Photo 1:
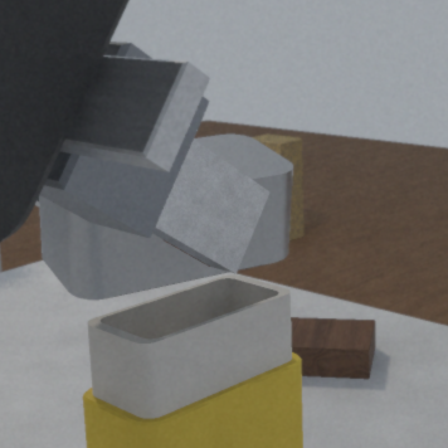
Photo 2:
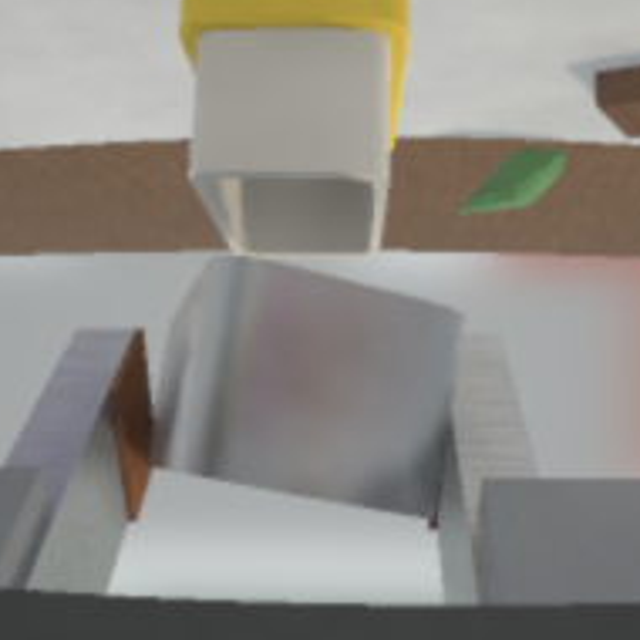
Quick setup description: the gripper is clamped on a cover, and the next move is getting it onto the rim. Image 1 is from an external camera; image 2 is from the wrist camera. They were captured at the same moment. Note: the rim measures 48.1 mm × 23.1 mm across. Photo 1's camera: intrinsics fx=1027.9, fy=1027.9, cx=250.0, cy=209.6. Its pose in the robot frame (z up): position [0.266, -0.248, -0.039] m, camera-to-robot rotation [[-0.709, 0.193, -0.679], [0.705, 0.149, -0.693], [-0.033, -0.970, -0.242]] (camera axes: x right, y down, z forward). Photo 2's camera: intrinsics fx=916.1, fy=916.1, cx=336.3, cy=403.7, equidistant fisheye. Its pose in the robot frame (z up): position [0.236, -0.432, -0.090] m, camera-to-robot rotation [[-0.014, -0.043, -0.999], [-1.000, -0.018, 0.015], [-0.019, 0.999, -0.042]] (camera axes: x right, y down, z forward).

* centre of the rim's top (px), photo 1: [192, 306]
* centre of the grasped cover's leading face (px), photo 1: [167, 254]
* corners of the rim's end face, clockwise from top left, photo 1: [81, 322], [231, 273], [296, 291], [144, 346]
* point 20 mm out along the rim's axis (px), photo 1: [188, 225]
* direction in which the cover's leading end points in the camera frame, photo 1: [-0.04, 0.92, 0.40]
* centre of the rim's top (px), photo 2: [298, 222]
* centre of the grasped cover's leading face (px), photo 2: [295, 319]
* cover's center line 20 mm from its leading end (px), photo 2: [265, 474]
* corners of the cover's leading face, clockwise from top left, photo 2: [215, 246], [486, 314], [344, 364], [167, 324]
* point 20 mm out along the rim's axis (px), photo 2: [294, 368]
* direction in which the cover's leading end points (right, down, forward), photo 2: [0.18, -0.98, 0.11]
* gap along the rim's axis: 14 mm
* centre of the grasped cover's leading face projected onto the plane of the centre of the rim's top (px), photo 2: [298, 210]
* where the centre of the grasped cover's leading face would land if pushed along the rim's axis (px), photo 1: [170, 312]
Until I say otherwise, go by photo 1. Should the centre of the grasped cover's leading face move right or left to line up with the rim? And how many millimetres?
right, 5 mm
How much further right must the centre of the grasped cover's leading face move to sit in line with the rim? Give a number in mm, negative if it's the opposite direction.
5
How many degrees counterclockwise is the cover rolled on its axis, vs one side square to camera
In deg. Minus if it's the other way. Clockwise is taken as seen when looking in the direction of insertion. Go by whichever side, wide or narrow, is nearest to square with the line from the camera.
25
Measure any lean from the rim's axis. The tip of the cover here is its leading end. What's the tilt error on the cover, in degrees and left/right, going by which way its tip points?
3° left
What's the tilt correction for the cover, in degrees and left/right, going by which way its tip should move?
3° right
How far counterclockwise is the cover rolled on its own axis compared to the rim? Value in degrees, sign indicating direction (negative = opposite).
-16
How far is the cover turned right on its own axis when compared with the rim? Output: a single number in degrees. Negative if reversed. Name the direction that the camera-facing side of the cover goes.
-16
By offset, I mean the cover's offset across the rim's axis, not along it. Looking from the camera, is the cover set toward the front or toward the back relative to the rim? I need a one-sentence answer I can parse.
It is set toward the front.
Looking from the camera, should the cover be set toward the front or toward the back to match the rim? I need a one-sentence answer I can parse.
It should be set toward the back.
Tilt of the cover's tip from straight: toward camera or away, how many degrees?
Away, 10°
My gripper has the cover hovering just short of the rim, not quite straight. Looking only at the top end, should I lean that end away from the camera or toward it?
Away from the camera.
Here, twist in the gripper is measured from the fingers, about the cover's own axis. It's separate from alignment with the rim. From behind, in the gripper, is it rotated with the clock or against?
with
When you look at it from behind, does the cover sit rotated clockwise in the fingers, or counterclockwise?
clockwise
